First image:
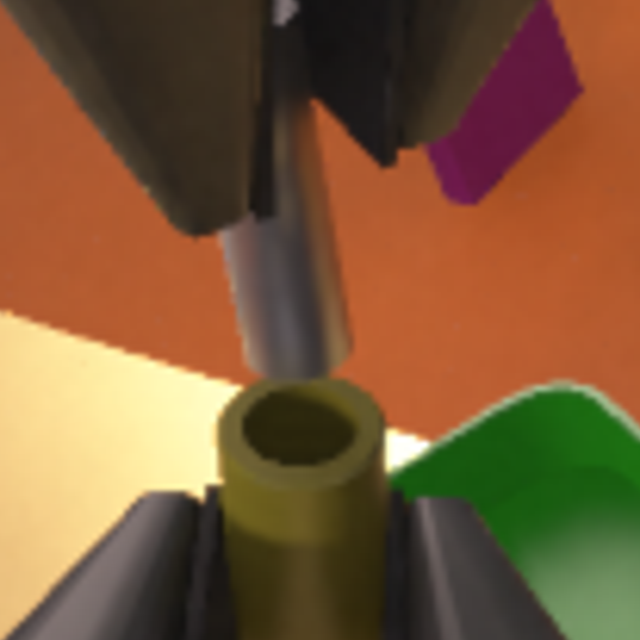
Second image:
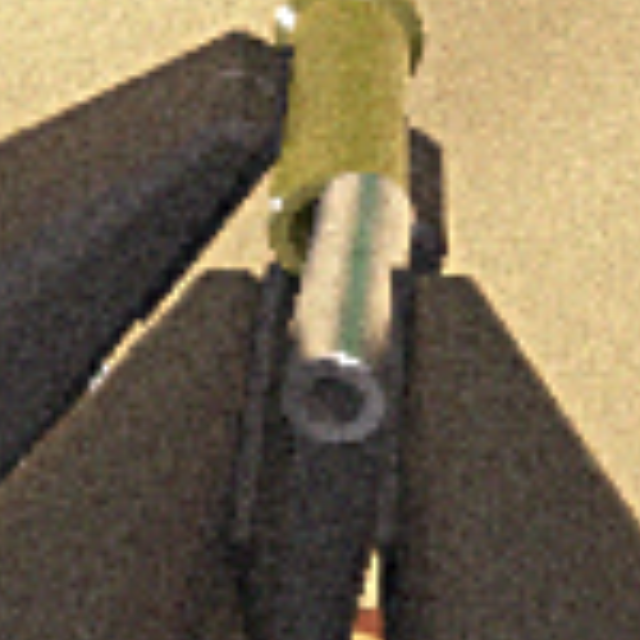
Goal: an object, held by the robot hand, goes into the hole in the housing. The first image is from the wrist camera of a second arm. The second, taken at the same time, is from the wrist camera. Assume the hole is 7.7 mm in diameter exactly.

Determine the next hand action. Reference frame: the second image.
Tilt the object's tail end 4° to the right and 6° away from the viewer, pivoting on its tip. Shift the object 2.2 mm to the left and 4.1 mm away from the viewer. Then push it straight in.
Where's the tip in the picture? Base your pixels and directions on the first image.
[299, 348]
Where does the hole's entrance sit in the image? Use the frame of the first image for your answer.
[300, 425]
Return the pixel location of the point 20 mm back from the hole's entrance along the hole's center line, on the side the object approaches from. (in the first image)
[286, 178]
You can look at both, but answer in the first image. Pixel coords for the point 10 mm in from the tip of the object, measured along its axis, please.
[276, 224]
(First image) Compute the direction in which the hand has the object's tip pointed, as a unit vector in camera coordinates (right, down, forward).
[0.10, 0.89, 0.44]
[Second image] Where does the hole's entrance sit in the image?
[335, 233]
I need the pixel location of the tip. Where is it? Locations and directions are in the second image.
[364, 213]
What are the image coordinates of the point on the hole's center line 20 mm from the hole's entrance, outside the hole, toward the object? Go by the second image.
[325, 401]
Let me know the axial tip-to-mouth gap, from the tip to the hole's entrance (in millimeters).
2.6
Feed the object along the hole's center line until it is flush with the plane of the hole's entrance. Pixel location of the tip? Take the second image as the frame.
[365, 193]
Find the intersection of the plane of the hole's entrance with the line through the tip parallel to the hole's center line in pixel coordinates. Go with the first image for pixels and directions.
[301, 377]
